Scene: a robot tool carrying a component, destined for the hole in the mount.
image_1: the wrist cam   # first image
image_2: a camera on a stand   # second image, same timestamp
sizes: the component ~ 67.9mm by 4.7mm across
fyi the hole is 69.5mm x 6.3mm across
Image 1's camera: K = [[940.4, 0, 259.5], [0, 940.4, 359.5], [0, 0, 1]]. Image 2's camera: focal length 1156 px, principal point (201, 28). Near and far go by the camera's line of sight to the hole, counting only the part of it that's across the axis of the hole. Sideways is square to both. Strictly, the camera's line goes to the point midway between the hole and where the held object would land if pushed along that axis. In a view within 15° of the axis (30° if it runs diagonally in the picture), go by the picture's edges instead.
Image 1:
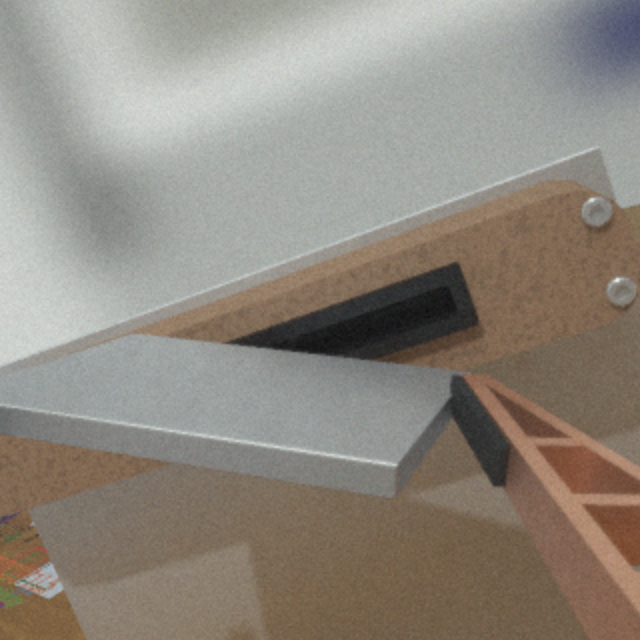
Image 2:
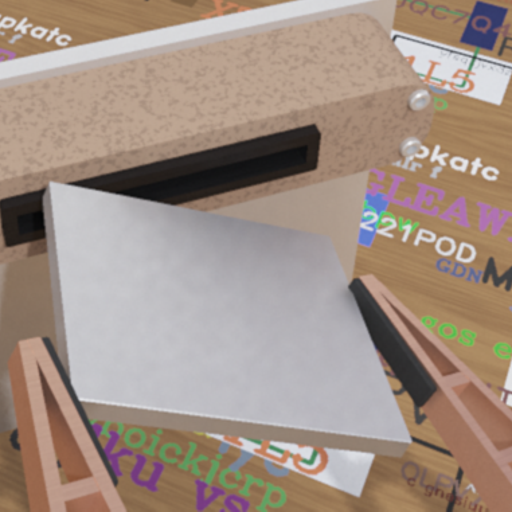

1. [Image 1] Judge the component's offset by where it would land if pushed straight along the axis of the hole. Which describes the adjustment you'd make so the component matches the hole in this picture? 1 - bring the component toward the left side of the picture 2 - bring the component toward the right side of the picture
1

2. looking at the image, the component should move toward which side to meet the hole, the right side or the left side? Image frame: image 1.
the left side

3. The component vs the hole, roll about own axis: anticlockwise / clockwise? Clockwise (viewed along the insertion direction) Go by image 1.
Clockwise

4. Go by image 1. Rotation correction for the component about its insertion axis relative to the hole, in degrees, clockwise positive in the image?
-23

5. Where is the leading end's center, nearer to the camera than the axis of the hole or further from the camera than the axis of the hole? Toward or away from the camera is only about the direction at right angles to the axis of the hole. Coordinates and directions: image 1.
Nearer

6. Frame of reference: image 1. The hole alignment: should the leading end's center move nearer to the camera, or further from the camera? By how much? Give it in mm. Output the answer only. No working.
Further, 2.0 mm

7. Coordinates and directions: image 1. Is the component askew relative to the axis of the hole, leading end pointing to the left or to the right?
Right

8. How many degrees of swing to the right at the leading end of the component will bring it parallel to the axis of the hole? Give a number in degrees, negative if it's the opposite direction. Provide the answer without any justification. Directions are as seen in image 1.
-12
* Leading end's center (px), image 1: (290, 363)
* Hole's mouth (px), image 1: (288, 355)
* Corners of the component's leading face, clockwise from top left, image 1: (134, 333), (469, 371), (467, 396), (133, 355)
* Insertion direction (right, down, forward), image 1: [0.17, -0.25, 0.95]
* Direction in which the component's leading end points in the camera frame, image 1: [0.36, -0.18, 0.92]
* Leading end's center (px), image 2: (191, 217)
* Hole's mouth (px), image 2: (167, 188)
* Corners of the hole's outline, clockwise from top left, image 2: (16, 216), (308, 144), (305, 163), (19, 235)
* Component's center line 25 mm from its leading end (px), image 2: (212, 298)
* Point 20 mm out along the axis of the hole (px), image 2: (196, 253)
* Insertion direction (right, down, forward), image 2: [-0.34, -0.60, 0.73]
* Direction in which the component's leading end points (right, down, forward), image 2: [-0.18, -0.52, 0.83]
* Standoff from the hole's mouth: 10.4 mm
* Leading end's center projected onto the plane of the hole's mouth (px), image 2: (176, 184)
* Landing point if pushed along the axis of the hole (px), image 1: (297, 350)

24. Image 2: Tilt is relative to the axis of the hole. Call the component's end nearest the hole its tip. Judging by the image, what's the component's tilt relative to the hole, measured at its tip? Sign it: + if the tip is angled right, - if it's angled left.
7°
